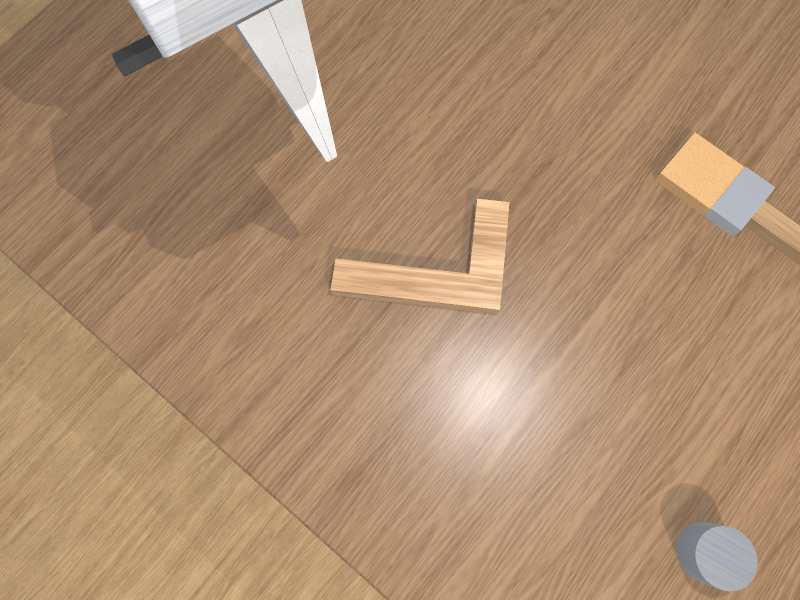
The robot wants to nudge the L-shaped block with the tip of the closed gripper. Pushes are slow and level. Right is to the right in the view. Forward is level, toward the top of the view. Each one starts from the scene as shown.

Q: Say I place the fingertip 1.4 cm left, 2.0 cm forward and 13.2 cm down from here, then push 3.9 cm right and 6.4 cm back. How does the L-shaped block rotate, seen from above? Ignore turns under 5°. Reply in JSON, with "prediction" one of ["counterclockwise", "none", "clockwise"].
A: {"prediction": "counterclockwise"}

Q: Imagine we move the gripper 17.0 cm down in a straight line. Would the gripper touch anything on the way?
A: Yes

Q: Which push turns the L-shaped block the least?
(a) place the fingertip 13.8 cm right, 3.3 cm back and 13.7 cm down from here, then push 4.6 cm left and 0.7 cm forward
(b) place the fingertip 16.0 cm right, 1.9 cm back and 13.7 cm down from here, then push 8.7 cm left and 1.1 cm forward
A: (a)

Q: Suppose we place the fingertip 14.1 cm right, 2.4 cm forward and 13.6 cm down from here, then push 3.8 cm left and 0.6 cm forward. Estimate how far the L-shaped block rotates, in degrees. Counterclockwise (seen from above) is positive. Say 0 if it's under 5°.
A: 11

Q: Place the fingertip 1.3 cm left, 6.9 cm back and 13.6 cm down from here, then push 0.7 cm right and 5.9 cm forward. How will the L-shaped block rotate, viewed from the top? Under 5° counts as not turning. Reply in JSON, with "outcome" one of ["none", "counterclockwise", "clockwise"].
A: {"outcome": "clockwise"}

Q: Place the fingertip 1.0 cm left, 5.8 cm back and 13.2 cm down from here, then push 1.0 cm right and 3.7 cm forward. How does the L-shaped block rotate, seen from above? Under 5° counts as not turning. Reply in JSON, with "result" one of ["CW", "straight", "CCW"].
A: {"result": "CW"}

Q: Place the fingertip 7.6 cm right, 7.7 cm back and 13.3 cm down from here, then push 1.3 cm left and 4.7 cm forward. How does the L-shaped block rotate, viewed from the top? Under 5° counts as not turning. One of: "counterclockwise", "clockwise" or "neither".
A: neither

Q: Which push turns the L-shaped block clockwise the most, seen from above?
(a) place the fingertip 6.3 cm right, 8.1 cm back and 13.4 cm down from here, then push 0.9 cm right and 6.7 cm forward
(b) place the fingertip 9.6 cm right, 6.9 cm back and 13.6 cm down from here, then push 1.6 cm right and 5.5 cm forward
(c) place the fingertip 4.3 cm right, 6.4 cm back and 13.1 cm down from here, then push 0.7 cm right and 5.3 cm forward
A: (c)

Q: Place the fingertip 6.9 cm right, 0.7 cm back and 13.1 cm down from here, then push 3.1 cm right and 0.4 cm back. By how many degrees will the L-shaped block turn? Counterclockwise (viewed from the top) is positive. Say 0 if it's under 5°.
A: -7

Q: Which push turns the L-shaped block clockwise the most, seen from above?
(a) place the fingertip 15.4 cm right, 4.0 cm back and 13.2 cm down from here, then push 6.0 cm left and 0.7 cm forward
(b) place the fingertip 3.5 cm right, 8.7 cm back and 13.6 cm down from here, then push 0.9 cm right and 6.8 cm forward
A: (b)

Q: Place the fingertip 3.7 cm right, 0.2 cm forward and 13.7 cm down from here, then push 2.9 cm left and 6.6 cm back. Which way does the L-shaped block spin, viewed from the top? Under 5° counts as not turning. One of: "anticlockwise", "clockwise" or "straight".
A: anticlockwise

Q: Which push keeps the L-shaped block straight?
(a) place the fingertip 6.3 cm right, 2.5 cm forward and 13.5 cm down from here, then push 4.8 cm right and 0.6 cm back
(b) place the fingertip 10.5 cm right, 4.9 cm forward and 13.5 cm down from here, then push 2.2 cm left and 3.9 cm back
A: (b)
